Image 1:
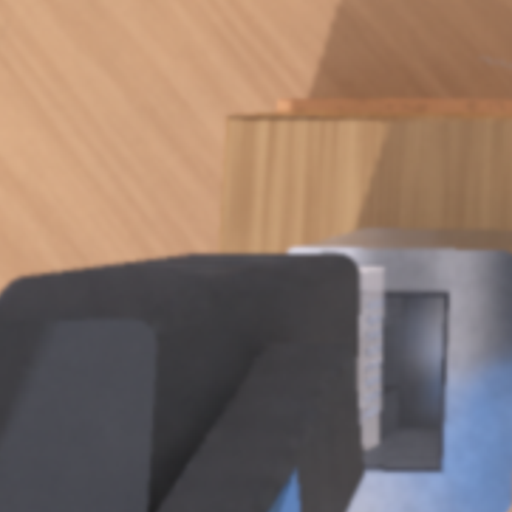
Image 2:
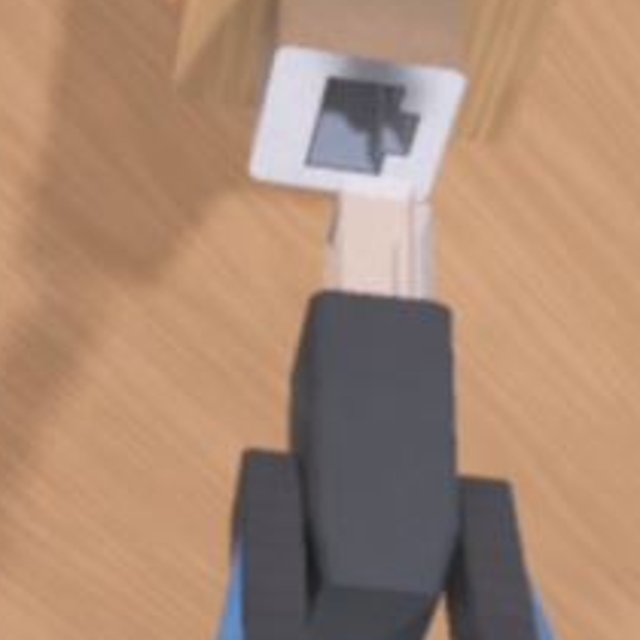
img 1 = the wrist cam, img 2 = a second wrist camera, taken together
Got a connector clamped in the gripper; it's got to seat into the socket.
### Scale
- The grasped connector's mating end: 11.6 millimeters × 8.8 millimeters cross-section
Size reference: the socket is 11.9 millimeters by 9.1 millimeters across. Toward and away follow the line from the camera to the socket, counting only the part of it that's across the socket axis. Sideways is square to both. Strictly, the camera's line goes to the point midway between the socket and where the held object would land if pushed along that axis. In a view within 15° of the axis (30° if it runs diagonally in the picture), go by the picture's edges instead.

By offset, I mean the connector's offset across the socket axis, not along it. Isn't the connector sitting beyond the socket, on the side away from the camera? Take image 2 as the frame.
Yes
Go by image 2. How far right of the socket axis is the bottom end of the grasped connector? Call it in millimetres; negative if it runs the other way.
1.5
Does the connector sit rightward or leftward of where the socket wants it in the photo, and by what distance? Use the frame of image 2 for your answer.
Rightward, 1.5 mm
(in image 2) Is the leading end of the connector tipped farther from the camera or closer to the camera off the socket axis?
Closer
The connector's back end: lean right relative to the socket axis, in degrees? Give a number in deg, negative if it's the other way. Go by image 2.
1
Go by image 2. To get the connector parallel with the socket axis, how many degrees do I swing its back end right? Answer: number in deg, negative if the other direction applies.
-1
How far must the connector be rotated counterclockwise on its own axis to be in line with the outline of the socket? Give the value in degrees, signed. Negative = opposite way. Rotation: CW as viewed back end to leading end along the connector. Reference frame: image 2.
-1
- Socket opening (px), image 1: (394,380)
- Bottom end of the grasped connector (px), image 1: (335,354)
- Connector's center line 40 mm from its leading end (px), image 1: (85,435)
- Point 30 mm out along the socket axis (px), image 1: (261,459)
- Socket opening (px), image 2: (354,127)
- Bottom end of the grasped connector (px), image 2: (368,213)
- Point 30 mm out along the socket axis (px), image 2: (347,372)
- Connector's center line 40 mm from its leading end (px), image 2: (369,585)
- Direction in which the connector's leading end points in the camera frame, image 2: [0.06, -0.75, 0.66]
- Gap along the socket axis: 8.3 mm
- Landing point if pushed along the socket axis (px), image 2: (369,150)
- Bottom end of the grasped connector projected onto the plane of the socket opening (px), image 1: (368,338)
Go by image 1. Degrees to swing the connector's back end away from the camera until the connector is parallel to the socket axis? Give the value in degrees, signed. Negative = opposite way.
0
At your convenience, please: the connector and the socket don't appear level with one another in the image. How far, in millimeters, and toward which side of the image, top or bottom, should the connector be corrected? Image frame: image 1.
Toward the bottom, 3.5 mm
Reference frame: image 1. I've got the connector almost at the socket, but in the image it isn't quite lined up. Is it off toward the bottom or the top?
top
